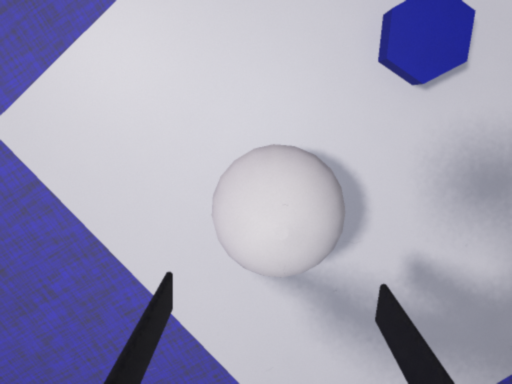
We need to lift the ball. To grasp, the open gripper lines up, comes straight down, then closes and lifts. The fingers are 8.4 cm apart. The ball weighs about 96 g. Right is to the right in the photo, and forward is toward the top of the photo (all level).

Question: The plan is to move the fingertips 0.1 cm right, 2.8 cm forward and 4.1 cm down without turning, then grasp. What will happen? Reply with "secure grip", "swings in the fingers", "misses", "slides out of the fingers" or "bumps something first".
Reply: secure grip

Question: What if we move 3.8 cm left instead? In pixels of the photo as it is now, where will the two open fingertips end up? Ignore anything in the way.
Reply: (82, 290) and (285, 302)

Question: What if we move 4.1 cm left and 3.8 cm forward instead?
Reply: (63, 203) and (279, 215)
